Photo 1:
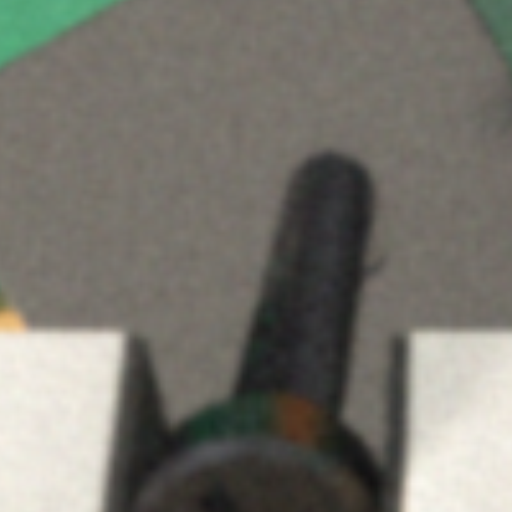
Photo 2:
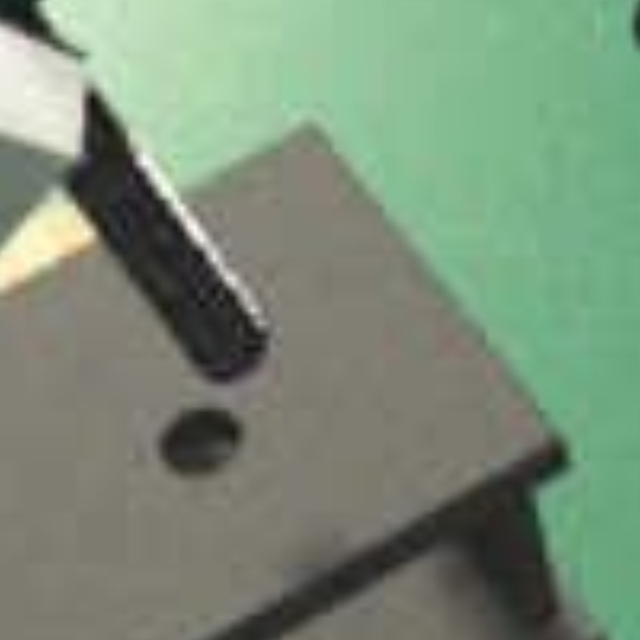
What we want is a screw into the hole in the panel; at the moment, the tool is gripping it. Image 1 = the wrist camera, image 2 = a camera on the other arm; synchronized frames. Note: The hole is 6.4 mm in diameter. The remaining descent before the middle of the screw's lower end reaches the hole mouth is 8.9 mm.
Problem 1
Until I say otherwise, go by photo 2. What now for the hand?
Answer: Swing the screw's back end 13.2 degrees to the right and 8.0 degrees toward the viewer, pivoting on its tip. Move the screw 4 mm to the left. Then guide it straight in.
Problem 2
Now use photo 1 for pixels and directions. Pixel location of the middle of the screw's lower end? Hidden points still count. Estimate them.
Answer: [332, 191]
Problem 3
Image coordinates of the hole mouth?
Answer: [347, 237]
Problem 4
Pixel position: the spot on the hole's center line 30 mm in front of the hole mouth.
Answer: [347, 313]
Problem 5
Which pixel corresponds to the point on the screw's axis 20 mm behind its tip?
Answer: [304, 323]
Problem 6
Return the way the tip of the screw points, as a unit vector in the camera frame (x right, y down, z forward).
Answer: [0.00, -0.32, 0.95]
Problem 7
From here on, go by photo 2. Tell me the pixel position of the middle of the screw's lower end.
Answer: [235, 354]
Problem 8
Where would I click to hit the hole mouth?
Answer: [201, 442]
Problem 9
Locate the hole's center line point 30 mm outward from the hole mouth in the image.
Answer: [113, 188]
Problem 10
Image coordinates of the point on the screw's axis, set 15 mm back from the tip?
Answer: [141, 225]
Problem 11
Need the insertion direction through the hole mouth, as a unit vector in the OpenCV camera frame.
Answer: [0.11, 0.62, 0.78]
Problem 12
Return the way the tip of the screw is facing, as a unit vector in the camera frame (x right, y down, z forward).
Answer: [0.37, 0.62, 0.69]
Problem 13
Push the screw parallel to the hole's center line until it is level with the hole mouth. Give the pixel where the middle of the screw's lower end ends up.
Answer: [257, 425]
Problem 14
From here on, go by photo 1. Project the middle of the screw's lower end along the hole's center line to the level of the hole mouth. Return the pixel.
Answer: [333, 177]
